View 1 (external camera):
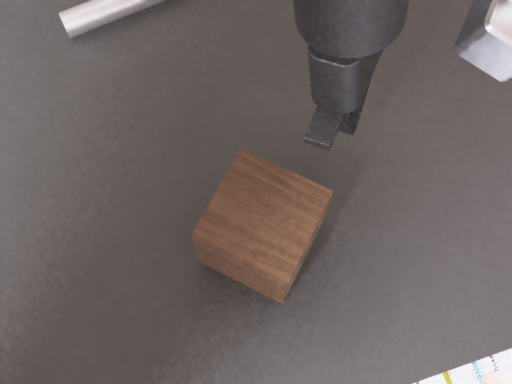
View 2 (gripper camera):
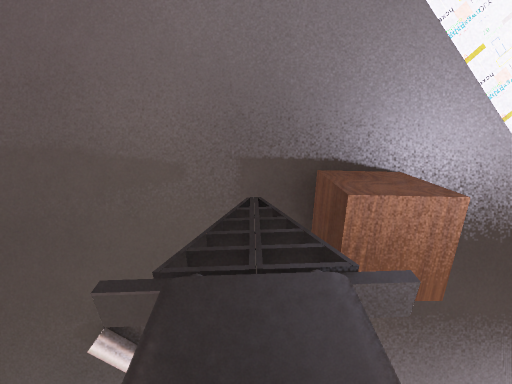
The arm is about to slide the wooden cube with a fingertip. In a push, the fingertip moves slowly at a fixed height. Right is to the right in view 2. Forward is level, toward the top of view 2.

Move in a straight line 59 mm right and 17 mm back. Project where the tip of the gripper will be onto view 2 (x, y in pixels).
(359, 234)

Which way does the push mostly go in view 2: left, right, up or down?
right

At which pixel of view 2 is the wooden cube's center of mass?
(372, 227)

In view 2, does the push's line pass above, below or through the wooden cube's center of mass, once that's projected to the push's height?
Through it

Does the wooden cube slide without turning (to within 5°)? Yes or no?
Yes

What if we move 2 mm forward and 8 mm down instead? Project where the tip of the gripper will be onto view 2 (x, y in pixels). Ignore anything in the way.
(253, 196)

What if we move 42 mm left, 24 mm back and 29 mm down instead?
(190, 224)

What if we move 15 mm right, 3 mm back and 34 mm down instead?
(276, 191)

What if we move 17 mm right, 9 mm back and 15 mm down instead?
(283, 210)
